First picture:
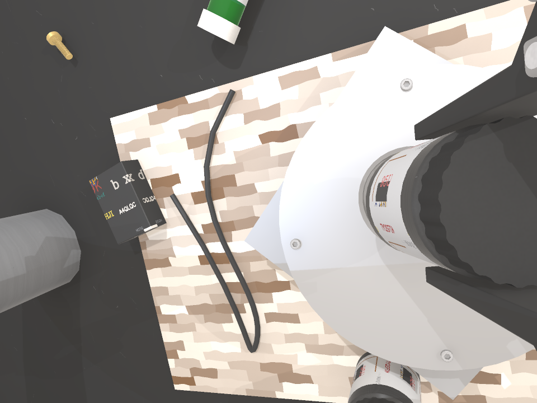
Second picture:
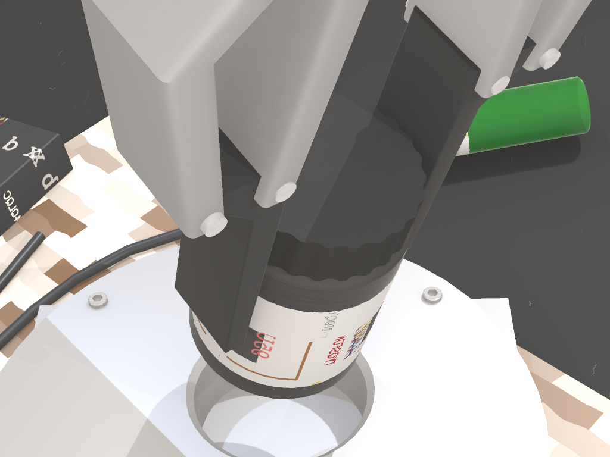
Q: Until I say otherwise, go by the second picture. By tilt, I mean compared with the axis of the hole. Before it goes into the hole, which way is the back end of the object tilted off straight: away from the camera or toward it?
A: The back end is tilted 13° toward the camera.
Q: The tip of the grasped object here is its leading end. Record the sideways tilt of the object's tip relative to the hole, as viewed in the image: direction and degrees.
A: Left, 12°
